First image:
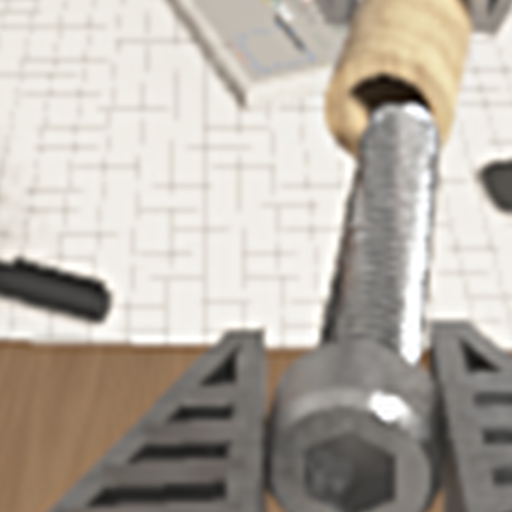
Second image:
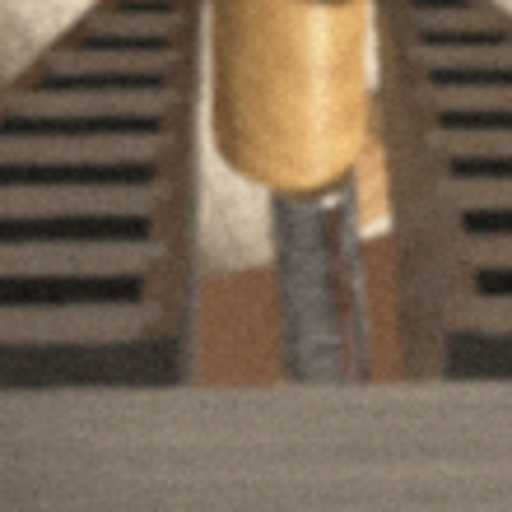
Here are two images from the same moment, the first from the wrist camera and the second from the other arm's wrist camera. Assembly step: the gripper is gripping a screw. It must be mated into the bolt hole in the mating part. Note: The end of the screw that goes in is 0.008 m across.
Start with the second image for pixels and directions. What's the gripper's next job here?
Swing the screw's tail end 4° left and 2° farther from the camera, pivoting on its tip. Move the screw 2.0 mm left. Then push it straight in.
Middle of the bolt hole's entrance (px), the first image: [387, 113]
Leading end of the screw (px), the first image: [401, 140]
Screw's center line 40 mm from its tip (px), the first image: [357, 424]
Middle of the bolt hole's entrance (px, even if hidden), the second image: [287, 125]
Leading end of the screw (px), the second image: [310, 166]
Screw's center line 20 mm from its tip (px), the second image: [323, 343]
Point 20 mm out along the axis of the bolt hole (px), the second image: [286, 297]
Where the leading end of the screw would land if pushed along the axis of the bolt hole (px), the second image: [311, 124]
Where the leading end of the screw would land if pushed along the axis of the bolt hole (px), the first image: [408, 115]

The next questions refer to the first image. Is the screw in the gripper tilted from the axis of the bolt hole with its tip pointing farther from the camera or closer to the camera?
Farther
